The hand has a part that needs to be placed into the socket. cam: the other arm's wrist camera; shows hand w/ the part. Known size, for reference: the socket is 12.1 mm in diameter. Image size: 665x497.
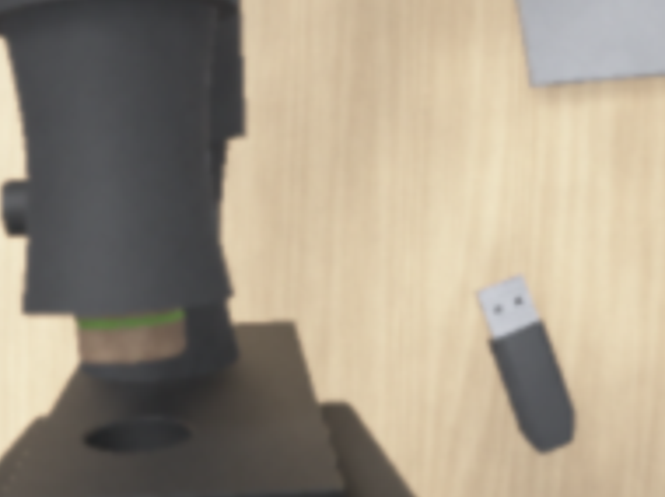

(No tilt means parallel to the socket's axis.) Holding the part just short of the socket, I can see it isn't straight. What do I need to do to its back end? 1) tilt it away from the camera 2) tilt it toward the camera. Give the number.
2
